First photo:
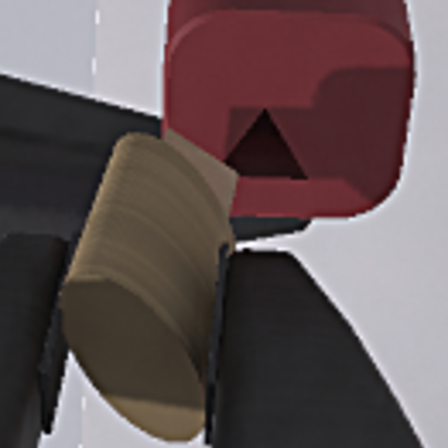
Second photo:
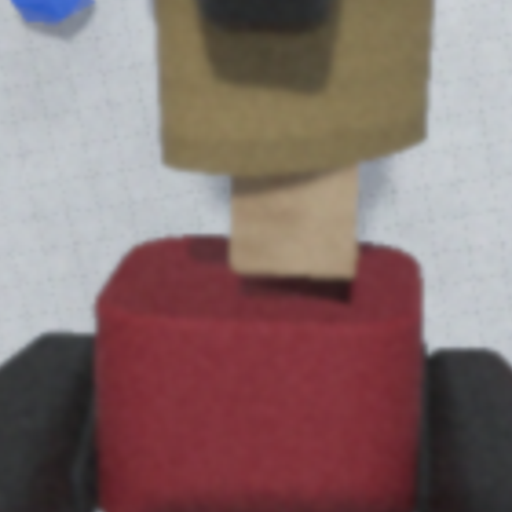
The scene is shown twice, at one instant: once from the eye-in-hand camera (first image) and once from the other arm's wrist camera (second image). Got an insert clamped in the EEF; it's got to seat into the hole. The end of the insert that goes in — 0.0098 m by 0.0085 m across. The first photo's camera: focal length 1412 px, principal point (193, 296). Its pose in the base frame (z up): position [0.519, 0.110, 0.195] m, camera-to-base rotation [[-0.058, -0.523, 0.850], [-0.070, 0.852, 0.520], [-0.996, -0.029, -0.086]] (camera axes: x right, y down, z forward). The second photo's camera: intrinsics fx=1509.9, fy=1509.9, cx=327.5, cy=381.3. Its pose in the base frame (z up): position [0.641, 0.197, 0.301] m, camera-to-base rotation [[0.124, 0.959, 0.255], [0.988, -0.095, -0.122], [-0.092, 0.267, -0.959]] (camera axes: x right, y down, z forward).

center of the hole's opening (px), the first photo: (261, 154)
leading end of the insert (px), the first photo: (189, 165)
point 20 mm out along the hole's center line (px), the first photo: (263, 262)
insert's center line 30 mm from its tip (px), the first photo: (140, 338)
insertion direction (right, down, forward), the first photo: [0.03, -0.65, 0.76]
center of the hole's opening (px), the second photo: (315, 284)
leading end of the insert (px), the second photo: (296, 261)
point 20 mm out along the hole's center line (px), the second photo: (321, 50)
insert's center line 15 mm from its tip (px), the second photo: (298, 78)
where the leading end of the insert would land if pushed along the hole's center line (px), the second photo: (295, 312)
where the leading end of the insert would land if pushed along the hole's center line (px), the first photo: (190, 143)

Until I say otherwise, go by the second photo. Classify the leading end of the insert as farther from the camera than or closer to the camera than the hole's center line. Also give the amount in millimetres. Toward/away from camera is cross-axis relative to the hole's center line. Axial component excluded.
closer, 8.2 mm

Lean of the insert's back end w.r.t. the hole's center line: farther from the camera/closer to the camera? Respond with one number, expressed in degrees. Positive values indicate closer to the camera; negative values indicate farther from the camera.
+7

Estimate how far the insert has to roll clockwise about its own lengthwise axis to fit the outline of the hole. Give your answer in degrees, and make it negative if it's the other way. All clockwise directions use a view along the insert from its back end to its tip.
+28

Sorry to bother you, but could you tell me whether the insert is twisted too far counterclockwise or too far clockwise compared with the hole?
Counterclockwise

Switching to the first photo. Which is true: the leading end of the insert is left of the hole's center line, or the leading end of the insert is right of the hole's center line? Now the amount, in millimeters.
left, 8.3 mm

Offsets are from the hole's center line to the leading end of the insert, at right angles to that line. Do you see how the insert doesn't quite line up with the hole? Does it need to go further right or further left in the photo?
It needs to go further right.
